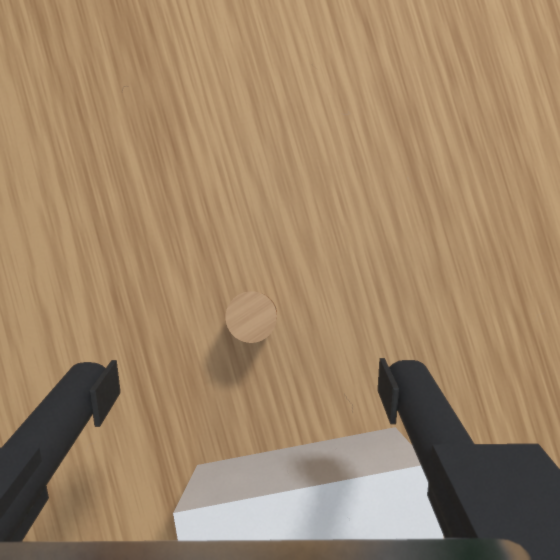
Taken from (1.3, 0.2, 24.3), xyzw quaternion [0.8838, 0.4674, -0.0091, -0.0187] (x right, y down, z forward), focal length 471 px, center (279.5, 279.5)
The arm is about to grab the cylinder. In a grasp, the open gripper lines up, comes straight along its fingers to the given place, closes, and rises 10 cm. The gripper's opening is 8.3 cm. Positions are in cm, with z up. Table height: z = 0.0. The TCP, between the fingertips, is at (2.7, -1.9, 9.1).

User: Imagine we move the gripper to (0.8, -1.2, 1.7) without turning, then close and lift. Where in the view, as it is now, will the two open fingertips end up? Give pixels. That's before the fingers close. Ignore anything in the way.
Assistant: (163, 309) and (336, 307)

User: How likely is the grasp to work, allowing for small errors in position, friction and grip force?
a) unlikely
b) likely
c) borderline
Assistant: b

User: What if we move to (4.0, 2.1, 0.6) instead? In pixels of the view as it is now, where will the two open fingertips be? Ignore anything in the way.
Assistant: (257, 324) and (422, 323)

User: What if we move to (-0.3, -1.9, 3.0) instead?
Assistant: (128, 298) and (311, 296)

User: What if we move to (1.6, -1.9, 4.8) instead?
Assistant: (139, 336) and (340, 334)

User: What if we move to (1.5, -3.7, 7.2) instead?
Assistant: (78, 368) and (308, 366)

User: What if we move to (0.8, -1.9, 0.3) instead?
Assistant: (157, 316) and (320, 315)

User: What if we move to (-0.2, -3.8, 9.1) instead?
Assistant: (22, 333) and (281, 331)
